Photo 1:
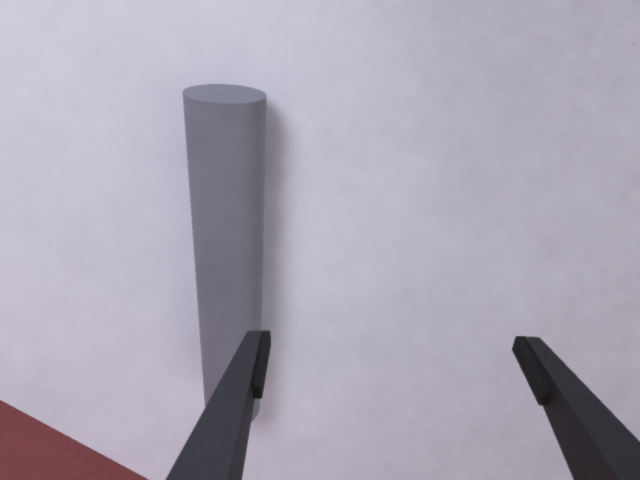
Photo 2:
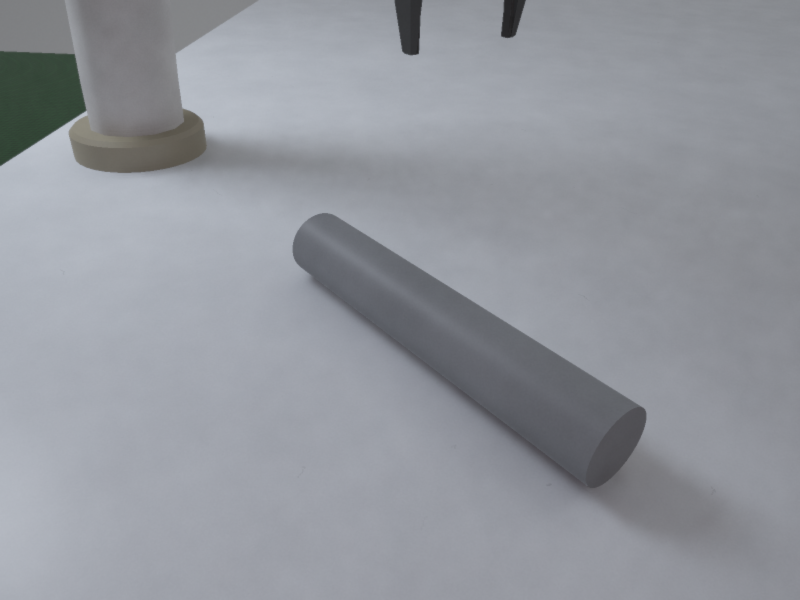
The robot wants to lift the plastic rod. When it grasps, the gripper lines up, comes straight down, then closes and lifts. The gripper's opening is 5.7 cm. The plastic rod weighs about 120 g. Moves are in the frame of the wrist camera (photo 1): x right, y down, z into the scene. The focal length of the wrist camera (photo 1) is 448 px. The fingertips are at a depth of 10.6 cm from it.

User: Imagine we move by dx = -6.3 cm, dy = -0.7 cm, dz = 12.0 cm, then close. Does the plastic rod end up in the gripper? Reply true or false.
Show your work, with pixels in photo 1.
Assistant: Open fingertips: (172, 272) and (285, 274)
Their height above the table: 0.3 cm
Way in: clear.
The fingers overlap it by 2.8 cm from their tips.
Width at the pads: 3.0 cm
Once gripped, the pads press on it about 5° from head-on.
Weight: about 120 g
Center of mass: (229, 282), 0.4 cm horizontally from the middle of where it's gripped
The pads can hold that.
Answer: true

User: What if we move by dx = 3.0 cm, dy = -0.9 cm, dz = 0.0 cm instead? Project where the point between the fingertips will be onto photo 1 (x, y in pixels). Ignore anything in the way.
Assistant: (518, 301)

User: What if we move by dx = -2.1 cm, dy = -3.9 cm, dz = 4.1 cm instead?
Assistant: (306, 193)

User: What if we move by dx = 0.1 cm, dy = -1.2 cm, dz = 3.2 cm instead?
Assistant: (379, 277)
